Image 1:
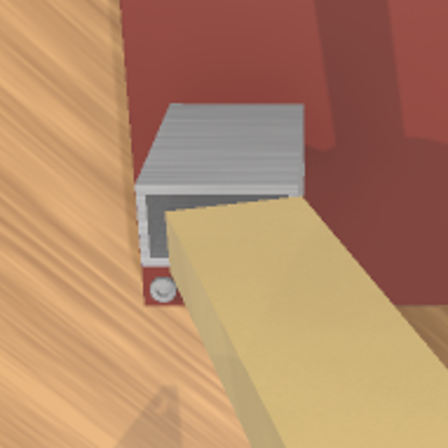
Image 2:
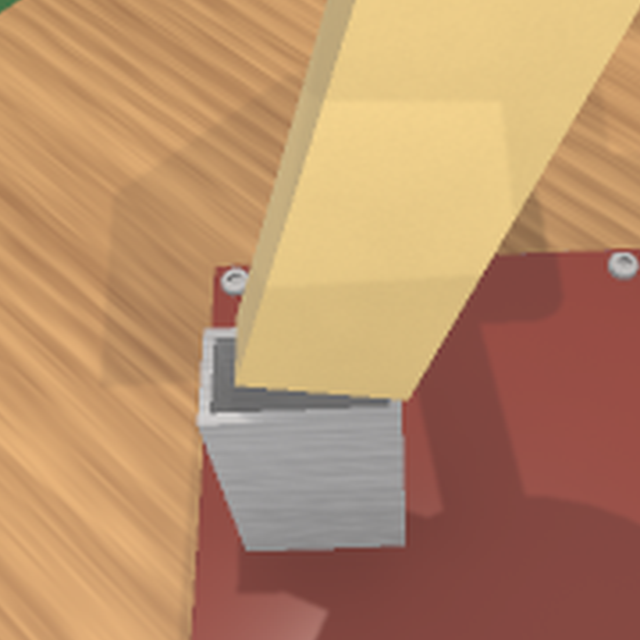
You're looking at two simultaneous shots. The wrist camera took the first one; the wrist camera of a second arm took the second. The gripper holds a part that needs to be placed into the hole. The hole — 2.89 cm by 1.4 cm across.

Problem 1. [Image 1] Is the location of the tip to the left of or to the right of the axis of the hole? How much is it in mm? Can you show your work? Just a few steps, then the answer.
Tip at (236, 234), hole at (218, 226)
Gap along the axis ≈ 4.2 mm
Pushed straight in, it lands at (237, 226)
Its miss has a component of 18.9 px to the right
Scale that way ≈ 4.91 px/mm
Offset = 18.9 / 4.91 = 3.8 mm
Answer: 3.8 mm right
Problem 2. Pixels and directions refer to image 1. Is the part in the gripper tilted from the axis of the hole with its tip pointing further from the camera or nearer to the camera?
further
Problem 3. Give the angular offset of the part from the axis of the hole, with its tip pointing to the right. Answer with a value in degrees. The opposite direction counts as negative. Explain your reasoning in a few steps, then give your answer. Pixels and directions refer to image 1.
Tip at (236, 234)
50 mm back along its center line: (302, 337)
If it were straight, that would be at (215, 348)
The difference has a component of 83.3 px to the right
At about 6.05 px/mm, that's 83.3 / 6.05 = 13.8 mm
Its back end leans asin(13.8 / 50) = 16° that way, so its tip points to the left
Answer: -16
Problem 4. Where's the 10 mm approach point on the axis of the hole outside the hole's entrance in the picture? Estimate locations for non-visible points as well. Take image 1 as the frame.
(214, 245)
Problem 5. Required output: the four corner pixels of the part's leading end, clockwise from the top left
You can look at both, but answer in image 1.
(165, 211), (301, 196), (303, 255), (170, 272)
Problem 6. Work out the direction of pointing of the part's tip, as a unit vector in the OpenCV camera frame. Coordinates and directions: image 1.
[-0.33, -0.41, 0.85]
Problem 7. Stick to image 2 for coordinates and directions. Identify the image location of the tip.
(322, 357)
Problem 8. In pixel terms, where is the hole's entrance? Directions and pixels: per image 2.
(300, 371)
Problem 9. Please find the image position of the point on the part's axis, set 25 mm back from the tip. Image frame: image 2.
(359, 269)
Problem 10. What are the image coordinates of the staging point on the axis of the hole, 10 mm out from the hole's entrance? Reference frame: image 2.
(294, 340)
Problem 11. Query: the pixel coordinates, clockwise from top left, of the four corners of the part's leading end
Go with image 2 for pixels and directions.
(237, 314), (403, 331), (407, 400), (234, 385)
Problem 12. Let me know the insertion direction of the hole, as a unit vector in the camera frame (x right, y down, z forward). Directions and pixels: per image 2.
[0.04, 0.55, 0.83]
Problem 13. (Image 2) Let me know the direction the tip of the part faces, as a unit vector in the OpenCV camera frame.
[-0.25, 0.55, 0.79]
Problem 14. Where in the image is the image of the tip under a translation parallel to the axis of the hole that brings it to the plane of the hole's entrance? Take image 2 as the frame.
(324, 370)
